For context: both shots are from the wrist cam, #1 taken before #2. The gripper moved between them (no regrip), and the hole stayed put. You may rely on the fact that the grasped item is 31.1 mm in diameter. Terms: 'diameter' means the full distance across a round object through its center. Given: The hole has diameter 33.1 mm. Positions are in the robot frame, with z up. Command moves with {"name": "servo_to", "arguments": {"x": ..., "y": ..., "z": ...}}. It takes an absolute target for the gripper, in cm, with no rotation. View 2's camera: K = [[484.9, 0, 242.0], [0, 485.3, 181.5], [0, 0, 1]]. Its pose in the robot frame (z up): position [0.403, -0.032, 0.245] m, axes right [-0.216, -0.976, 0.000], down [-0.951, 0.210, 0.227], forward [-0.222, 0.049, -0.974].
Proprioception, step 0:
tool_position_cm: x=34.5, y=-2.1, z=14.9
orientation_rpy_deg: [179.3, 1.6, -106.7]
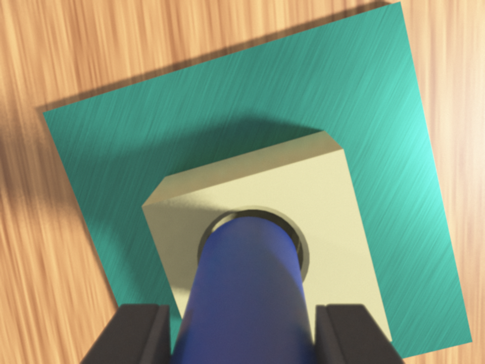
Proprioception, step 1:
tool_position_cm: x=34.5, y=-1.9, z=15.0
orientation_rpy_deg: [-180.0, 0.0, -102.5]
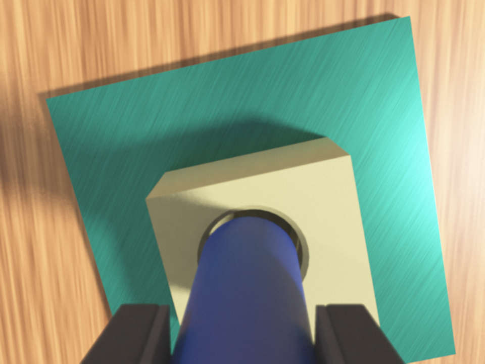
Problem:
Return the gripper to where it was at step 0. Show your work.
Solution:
Now at x=34.5, y=-1.9, z=15.0
Move by x=0.0, y=-0.2, z=-0.1
x: 34.5 + 0.0 = 34.5
y: -1.9 - 0.2 = -2.1
z: 15.0 - 0.1 = 14.9
So: {"name": "servo_to", "arguments": {"x": 34.5, "y": -2.1, "z": 14.9}}
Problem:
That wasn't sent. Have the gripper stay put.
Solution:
{"name": "servo_to", "arguments": {"x": 34.5, "y": -1.9, "z": 15.0}}
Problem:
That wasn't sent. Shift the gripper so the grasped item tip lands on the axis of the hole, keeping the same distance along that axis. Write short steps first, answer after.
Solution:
Now at x=34.5, y=-1.9, z=15.0
Move by x=0.0, y=-0.1, z=0.0
x: 34.5 + 0.0 = 34.5
y: -1.9 - 0.1 = -2.0
z: 15.0 + 0.0 = 15.0
So: {"name": "servo_to", "arguments": {"x": 34.5, "y": -2.0, "z": 15.0}}
